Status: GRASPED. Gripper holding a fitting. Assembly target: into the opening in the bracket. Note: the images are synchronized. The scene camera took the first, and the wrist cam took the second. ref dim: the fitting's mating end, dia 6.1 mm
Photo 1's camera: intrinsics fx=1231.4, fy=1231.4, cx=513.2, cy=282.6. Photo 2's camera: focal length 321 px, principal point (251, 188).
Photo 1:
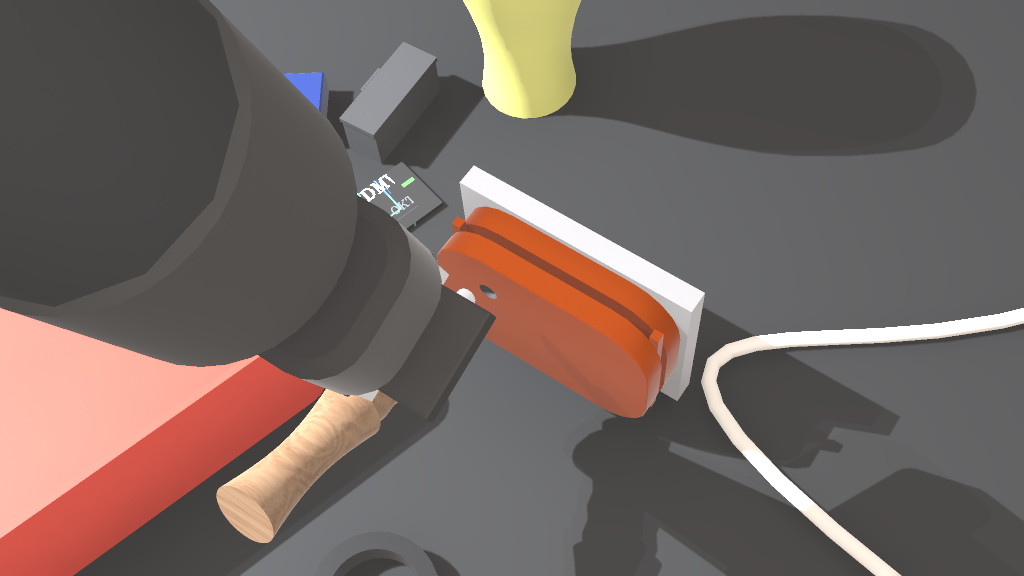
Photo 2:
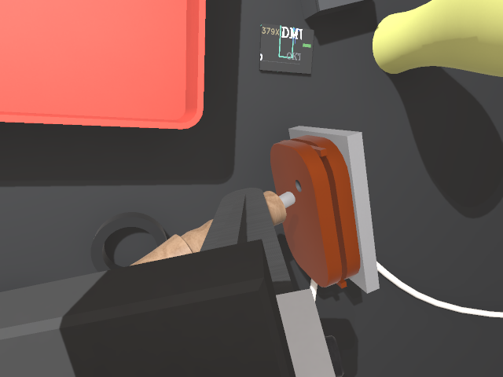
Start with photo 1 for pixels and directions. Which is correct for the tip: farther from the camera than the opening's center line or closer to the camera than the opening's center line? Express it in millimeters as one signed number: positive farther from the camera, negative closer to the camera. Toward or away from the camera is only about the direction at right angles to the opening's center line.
-10.7
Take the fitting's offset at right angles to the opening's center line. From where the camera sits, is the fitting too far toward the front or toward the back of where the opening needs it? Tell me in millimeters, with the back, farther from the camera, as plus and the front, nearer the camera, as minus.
-10.7 mm
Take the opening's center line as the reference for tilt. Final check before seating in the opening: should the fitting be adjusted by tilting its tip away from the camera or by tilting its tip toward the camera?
It should be adjusted by tilting its tip 20° toward the camera.
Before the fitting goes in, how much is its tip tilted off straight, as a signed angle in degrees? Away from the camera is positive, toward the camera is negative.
+20°
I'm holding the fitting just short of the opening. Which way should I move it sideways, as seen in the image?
Right.
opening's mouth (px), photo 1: (488, 291)
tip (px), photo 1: (466, 296)
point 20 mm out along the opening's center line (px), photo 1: (449, 340)
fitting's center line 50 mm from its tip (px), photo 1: (363, 398)
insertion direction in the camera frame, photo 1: [0.57, -0.73, 0.38]
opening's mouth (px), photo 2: (298, 185)
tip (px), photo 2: (290, 197)
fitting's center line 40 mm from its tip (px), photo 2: (218, 238)
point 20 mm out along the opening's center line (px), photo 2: (260, 197)
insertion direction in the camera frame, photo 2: [0.93, -0.29, 0.23]
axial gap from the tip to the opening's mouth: 9.5 mm
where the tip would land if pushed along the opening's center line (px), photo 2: (309, 191)
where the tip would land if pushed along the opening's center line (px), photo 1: (485, 273)
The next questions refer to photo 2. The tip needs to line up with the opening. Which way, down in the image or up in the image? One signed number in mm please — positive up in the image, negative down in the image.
4.1
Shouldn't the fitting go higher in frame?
Yes
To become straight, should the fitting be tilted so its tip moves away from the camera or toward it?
It should be tilted so its tip moves toward the camera.
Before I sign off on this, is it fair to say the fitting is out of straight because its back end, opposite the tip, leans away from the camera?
No
